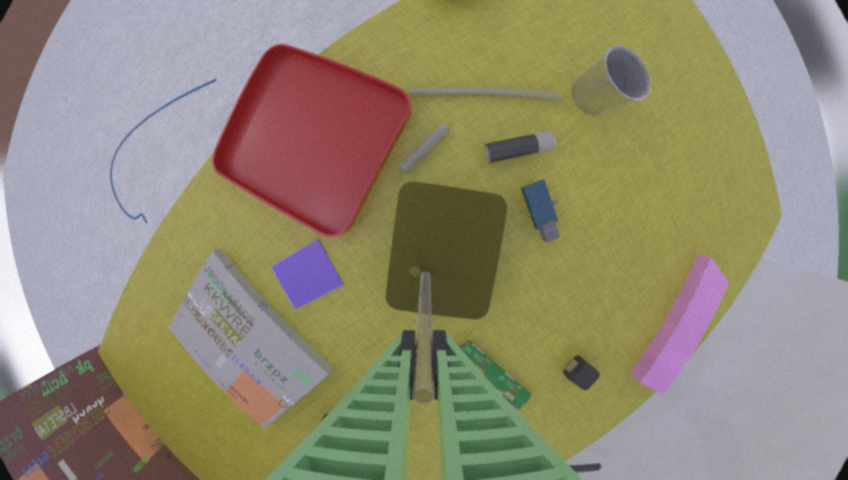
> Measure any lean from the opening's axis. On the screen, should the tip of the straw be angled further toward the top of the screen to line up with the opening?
No
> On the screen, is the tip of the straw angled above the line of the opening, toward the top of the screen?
Yes
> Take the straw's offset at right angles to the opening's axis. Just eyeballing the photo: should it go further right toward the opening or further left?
It should go further left.
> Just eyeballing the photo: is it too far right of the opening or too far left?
It's too far right.
